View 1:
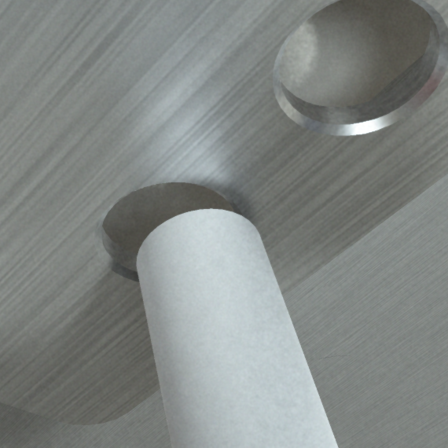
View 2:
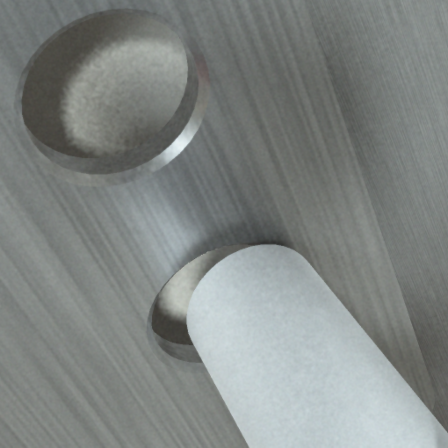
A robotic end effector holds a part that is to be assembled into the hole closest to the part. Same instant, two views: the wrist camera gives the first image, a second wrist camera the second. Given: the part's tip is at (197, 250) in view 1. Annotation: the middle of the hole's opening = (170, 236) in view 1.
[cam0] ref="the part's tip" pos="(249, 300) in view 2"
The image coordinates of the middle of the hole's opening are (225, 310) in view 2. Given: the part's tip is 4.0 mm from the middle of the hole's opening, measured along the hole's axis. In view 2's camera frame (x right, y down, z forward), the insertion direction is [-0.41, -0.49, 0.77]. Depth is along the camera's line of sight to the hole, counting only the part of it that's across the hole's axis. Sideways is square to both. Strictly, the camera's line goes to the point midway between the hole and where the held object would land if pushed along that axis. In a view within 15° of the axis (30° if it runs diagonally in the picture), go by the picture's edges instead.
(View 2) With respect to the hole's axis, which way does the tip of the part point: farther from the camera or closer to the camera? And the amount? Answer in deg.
5.9° farther

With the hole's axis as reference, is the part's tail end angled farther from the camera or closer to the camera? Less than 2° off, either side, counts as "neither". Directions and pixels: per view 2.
Closer

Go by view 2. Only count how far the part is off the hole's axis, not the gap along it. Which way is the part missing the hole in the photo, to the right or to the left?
It's missing it to the right.

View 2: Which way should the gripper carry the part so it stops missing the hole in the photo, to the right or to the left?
It should carry it to the left.

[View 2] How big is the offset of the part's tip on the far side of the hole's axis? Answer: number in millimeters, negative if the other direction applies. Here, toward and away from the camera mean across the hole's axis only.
-3

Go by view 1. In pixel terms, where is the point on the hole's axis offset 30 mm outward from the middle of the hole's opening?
(182, 341)

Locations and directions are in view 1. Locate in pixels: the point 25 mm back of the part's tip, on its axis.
(220, 333)

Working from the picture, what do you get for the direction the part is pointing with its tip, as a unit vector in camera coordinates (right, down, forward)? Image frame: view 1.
[-0.16, -0.62, 0.77]

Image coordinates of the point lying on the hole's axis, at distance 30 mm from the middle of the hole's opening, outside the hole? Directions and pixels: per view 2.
(281, 407)

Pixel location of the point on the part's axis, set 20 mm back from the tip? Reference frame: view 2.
(286, 355)

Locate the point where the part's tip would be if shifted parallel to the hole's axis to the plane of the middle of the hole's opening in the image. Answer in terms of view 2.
(242, 288)

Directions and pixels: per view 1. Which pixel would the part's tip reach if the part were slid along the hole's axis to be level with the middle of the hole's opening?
(195, 238)
